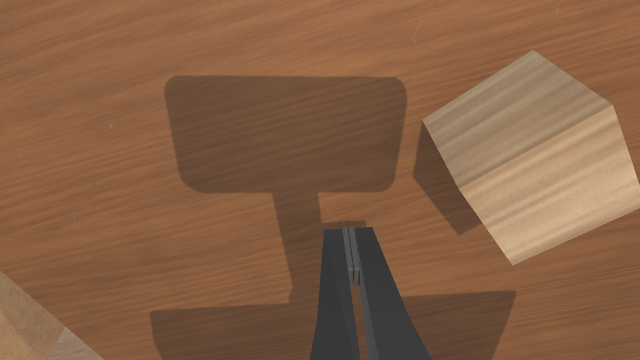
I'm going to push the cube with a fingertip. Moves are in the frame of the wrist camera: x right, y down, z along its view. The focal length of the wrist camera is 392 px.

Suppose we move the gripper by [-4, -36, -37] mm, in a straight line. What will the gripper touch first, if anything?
Nothing

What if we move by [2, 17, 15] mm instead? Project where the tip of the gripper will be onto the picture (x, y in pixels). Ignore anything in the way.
[350, 273]

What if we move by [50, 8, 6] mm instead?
[482, 254]

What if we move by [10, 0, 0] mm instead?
[376, 235]

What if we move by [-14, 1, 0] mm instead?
[308, 237]

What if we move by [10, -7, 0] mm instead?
[376, 215]

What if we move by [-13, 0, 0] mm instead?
[309, 235]
